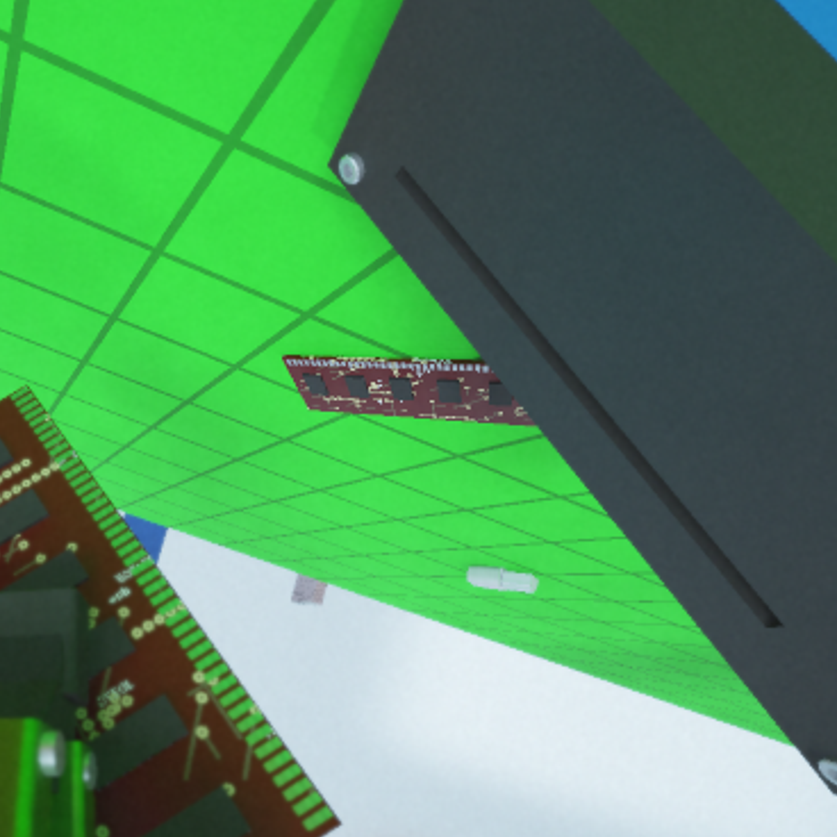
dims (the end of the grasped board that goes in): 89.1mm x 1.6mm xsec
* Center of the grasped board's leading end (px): x=152, y=559
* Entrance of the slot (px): x=573, y=383
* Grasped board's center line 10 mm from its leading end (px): x=98, y=592
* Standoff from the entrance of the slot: 71 mm
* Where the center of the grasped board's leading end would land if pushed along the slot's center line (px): x=519, y=323

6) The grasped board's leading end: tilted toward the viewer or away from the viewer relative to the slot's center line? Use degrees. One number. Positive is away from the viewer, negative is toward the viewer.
+1.0

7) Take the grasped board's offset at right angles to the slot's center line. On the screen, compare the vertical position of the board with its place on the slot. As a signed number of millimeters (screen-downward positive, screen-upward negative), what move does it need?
+13 mm

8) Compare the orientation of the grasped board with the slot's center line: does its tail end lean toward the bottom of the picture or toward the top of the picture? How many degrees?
Up, 1.0°

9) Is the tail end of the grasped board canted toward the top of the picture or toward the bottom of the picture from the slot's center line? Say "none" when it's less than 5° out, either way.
none

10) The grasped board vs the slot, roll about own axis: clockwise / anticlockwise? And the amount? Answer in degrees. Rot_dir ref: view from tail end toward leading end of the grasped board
Anticlockwise, 21.1°

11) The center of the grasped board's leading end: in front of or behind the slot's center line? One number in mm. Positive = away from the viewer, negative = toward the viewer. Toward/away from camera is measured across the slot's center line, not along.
+1
